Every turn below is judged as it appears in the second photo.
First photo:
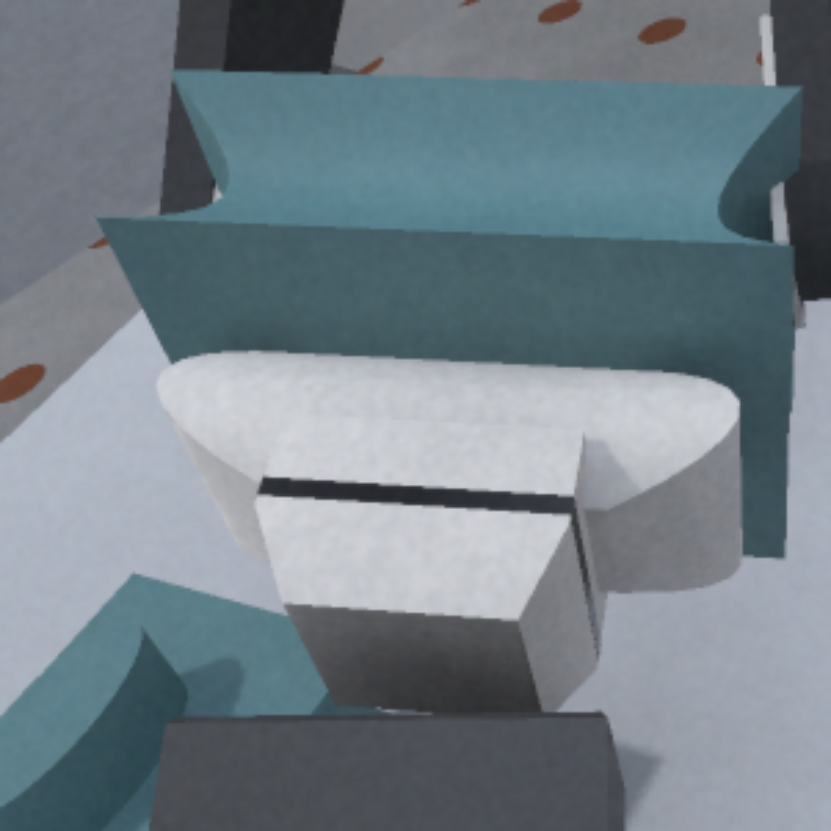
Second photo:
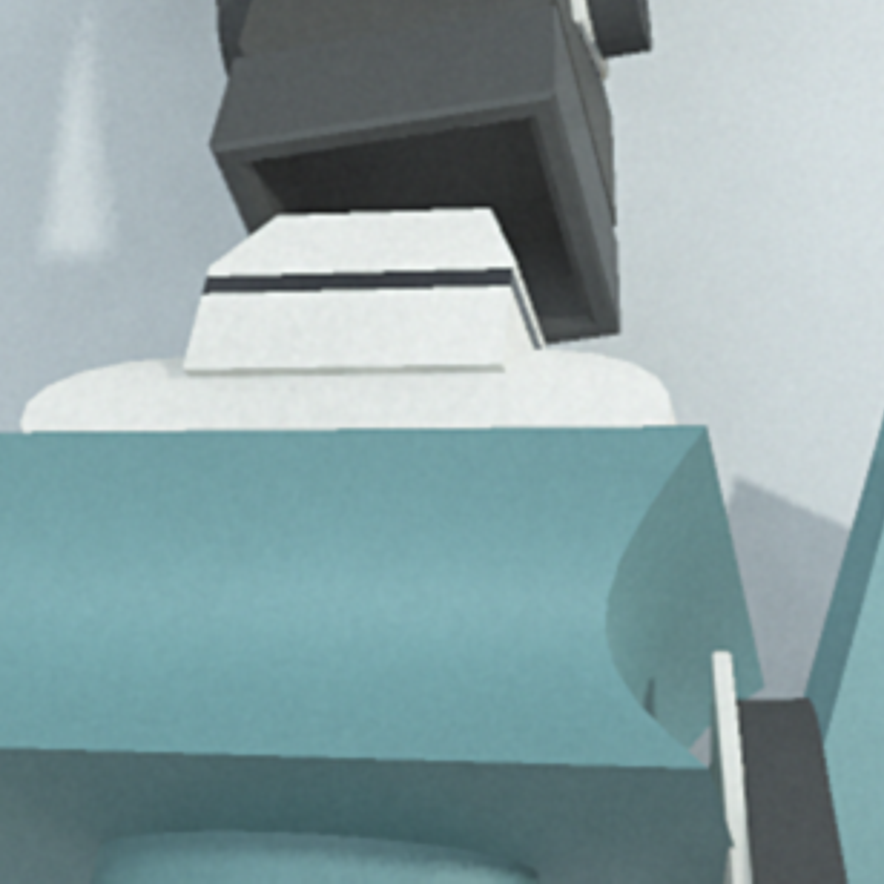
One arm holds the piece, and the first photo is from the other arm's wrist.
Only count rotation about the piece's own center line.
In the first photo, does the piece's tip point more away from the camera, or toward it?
toward
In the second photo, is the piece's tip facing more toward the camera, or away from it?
away
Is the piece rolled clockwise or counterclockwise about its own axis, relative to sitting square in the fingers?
counterclockwise
